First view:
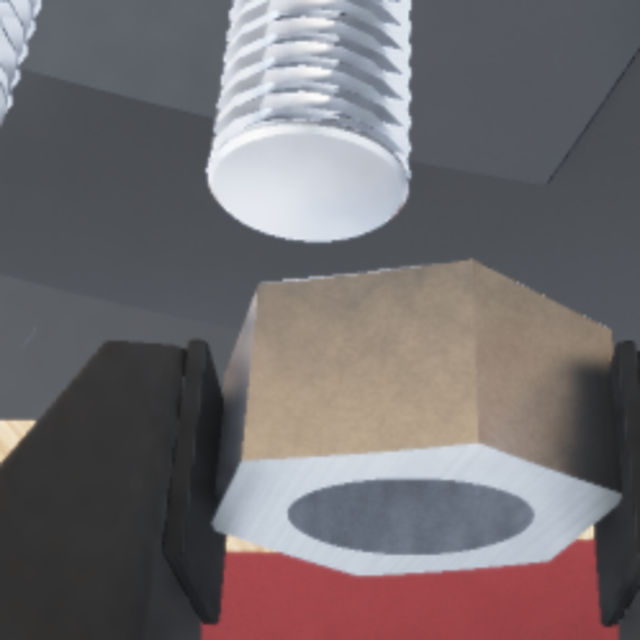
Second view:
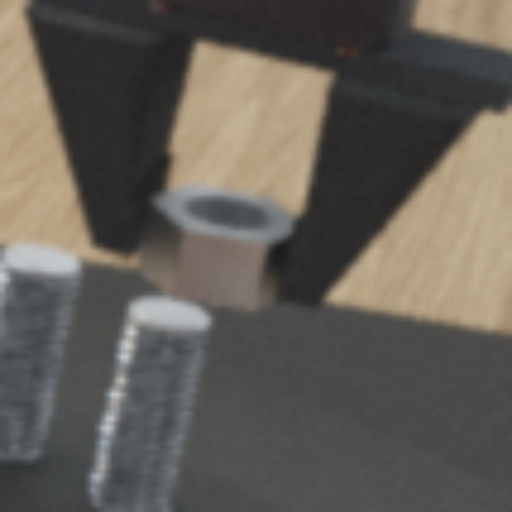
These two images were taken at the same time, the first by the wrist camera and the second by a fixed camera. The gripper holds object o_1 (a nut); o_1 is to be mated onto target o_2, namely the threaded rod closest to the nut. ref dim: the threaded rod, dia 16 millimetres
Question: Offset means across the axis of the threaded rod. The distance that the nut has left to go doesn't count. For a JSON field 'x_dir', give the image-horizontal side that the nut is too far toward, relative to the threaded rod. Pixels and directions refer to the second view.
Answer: right
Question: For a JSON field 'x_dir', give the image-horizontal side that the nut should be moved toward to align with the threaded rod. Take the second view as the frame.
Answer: left
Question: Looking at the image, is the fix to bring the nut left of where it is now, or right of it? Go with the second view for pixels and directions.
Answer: The fix is to bring it left.
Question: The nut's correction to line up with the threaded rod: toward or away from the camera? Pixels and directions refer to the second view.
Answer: Away
